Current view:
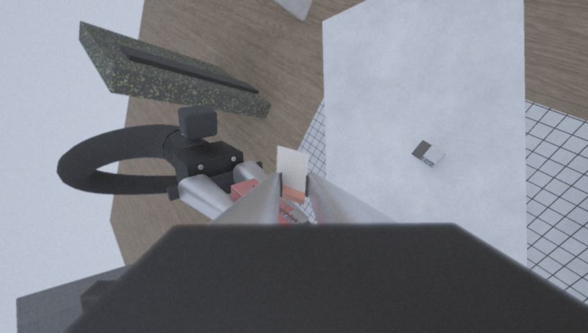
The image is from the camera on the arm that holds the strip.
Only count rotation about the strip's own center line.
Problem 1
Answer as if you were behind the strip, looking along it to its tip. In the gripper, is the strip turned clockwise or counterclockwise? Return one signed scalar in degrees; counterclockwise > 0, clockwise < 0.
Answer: -31
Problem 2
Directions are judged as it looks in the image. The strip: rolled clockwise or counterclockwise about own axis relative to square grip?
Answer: Clockwise
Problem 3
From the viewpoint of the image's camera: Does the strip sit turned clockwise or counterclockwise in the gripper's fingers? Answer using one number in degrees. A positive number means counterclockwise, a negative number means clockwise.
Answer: -31
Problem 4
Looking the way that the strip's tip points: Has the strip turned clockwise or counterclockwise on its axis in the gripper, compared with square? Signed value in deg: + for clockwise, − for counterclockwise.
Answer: 31
